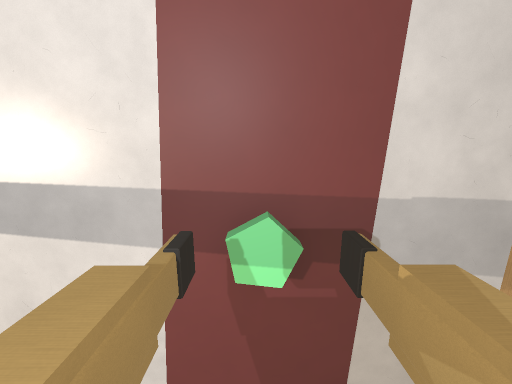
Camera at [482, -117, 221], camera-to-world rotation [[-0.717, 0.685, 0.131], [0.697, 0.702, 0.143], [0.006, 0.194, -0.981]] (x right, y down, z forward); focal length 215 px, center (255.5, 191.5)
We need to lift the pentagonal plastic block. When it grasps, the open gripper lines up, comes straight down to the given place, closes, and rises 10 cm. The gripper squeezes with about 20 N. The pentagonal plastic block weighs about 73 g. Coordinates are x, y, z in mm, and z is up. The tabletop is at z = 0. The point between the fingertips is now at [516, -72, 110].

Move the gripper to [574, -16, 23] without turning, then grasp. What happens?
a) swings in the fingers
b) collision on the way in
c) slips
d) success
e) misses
e
